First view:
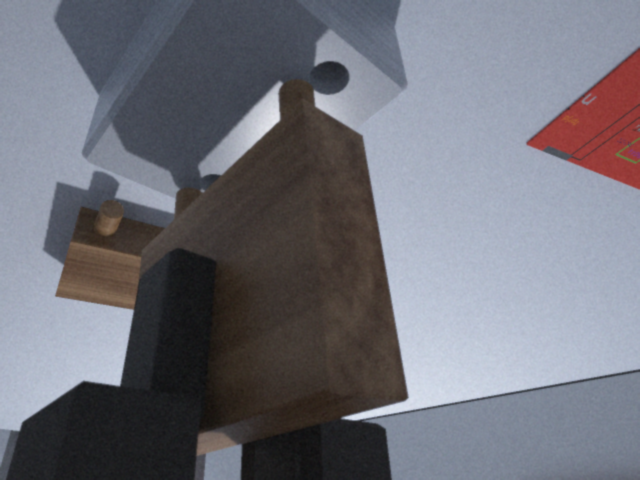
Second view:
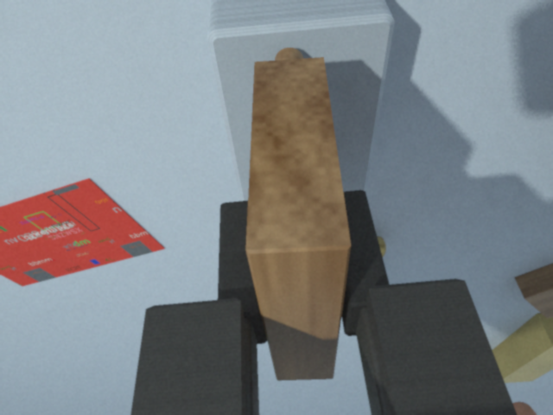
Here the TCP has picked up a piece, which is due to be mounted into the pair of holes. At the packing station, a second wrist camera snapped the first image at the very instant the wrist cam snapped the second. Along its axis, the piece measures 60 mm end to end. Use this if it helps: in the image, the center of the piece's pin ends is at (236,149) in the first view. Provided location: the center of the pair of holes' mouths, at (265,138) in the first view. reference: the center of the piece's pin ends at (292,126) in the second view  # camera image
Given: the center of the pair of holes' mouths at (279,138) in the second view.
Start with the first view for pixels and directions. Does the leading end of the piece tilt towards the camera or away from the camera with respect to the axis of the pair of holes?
towards
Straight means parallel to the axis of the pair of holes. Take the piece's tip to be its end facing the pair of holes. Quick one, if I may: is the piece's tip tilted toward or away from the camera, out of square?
Toward
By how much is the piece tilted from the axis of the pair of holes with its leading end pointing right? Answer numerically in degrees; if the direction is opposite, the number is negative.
-2
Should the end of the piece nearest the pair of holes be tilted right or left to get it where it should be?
right
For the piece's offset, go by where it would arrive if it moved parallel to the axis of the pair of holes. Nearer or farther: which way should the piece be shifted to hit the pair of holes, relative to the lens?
Nearer
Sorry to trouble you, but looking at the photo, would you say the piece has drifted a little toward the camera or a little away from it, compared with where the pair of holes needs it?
away
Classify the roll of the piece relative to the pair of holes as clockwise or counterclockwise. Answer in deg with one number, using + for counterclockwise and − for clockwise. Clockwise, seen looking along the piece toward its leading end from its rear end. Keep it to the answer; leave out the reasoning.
0
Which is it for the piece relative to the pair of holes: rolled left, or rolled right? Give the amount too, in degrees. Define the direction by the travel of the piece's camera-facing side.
0°
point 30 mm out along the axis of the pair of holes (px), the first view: (262,253)
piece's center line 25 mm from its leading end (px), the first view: (236,246)
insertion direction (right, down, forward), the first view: [-0.04, -0.84, 0.53]
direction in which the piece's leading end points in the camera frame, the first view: [-0.08, -0.86, 0.50]
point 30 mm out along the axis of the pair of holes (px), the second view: (287,220)
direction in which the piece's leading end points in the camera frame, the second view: [-0.01, -0.78, 0.62]
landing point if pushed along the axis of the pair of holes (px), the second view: (291,122)
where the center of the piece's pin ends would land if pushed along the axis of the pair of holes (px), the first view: (237,143)
